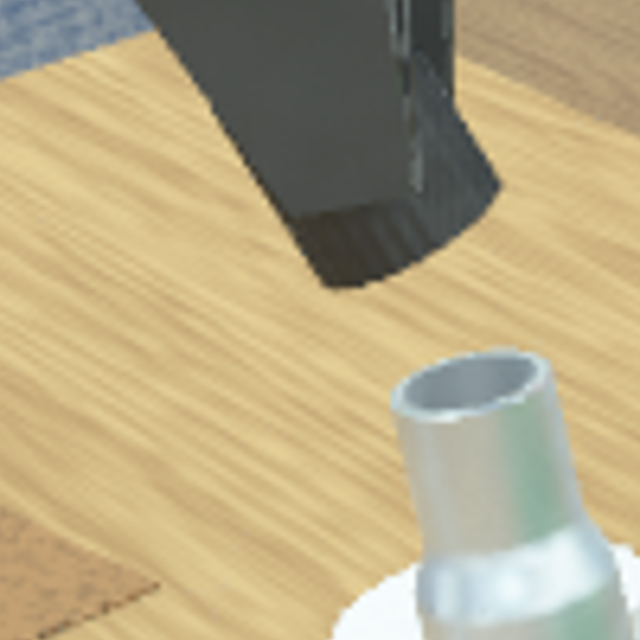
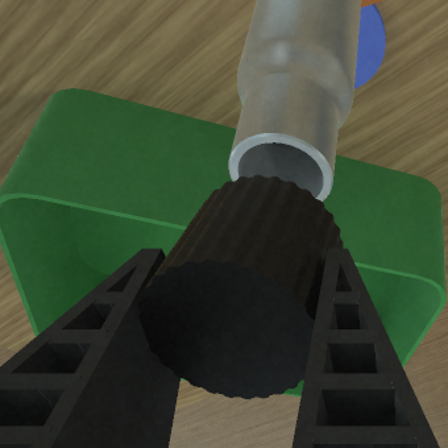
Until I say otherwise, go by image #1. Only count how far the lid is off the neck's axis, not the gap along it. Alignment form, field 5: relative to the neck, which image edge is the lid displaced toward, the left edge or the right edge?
Left edge
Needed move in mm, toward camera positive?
2 mm
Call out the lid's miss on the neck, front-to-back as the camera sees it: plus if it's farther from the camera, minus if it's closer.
+2 mm
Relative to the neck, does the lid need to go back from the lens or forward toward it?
Forward toward the lens, 2 mm.
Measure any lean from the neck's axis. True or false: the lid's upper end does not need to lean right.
false
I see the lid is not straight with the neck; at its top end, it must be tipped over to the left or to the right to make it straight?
It must be tipped to the right.
